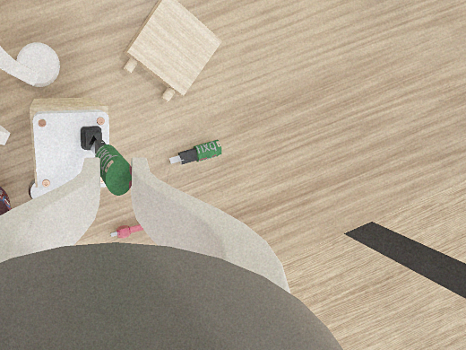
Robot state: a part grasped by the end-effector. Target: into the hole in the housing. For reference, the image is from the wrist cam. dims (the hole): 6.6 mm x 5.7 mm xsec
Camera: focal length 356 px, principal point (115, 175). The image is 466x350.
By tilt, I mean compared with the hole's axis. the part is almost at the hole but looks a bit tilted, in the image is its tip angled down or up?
its tip is angled up.

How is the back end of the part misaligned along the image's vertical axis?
Tilted down

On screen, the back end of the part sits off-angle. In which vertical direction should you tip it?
Up

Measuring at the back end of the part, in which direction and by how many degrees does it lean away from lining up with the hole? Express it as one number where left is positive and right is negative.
-4°

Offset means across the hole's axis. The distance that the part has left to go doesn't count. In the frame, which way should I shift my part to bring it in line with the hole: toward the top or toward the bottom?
top

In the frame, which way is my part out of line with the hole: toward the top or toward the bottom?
bottom

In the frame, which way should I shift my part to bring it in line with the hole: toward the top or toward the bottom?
top
